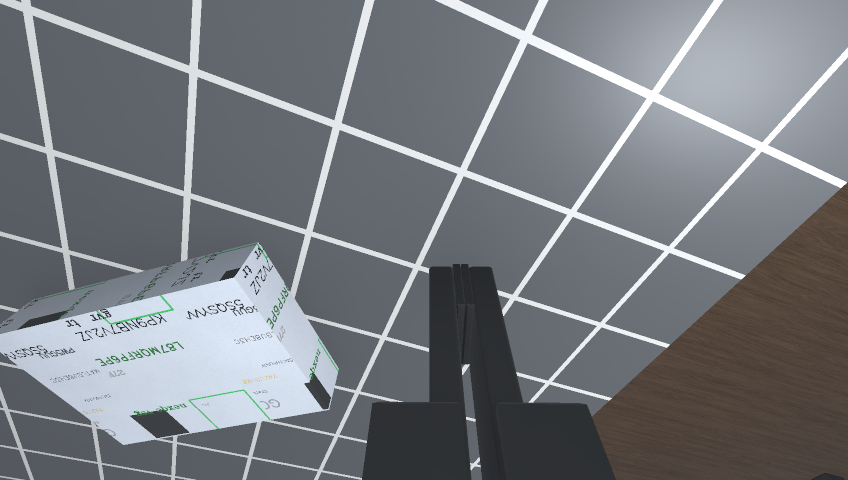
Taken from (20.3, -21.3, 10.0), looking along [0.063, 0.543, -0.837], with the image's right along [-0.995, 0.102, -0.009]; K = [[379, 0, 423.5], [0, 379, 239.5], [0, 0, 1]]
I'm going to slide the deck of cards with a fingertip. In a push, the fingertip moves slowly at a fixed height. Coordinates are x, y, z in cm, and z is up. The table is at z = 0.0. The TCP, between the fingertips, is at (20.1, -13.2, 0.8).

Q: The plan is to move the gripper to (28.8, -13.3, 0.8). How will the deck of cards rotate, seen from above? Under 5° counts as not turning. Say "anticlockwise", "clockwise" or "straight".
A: anticlockwise

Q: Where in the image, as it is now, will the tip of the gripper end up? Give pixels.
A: (195, 308)

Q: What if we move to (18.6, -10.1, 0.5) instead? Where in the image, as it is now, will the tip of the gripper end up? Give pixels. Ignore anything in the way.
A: (504, 349)

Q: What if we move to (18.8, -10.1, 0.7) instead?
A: (499, 354)

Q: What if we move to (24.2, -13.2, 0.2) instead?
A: (335, 289)

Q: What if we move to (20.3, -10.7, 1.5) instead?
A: (459, 364)
